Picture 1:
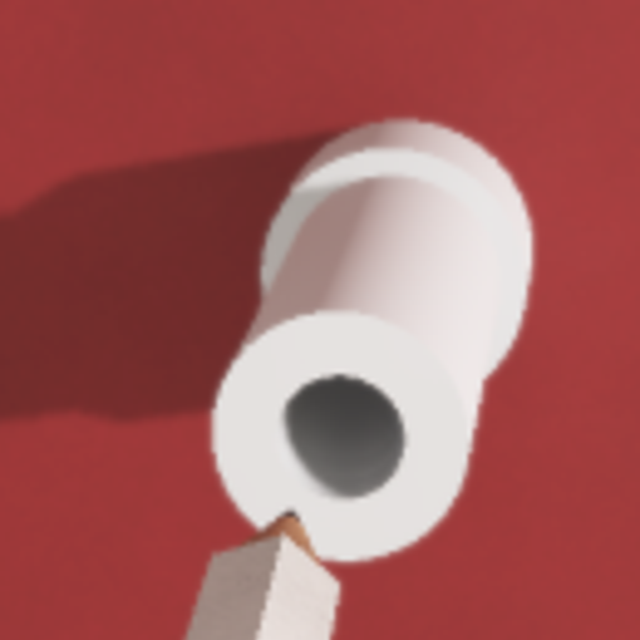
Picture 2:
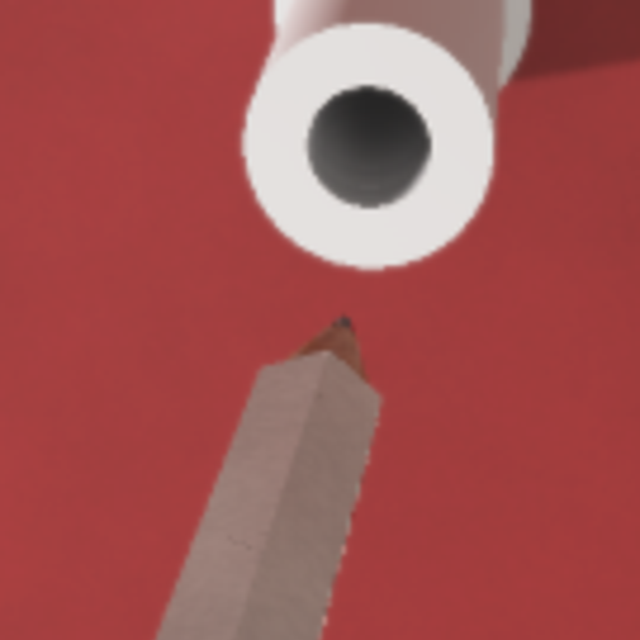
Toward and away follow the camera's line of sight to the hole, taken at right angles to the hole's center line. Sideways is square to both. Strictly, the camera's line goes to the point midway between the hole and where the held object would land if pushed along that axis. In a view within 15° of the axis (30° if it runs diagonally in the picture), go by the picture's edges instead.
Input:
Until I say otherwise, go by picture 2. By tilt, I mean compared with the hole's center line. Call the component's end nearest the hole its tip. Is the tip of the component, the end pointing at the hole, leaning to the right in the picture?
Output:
Yes
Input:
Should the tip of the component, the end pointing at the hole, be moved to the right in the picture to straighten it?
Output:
No
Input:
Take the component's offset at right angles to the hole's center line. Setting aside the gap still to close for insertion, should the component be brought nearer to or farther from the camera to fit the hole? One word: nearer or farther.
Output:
nearer
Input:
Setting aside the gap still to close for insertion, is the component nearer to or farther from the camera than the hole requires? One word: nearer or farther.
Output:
farther
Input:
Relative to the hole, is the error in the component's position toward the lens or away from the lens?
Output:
Away from the lens
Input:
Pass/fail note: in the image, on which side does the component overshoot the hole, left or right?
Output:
Right
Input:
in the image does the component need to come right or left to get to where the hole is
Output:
left
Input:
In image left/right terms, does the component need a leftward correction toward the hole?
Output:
Yes
